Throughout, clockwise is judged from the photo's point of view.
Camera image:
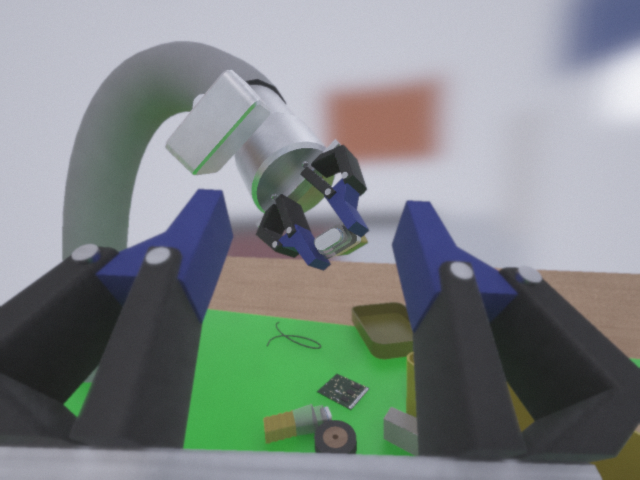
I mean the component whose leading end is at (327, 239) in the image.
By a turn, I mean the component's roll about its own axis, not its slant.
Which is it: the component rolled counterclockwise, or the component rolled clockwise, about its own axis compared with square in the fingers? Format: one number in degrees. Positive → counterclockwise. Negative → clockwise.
-10.2
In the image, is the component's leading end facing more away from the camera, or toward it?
Toward
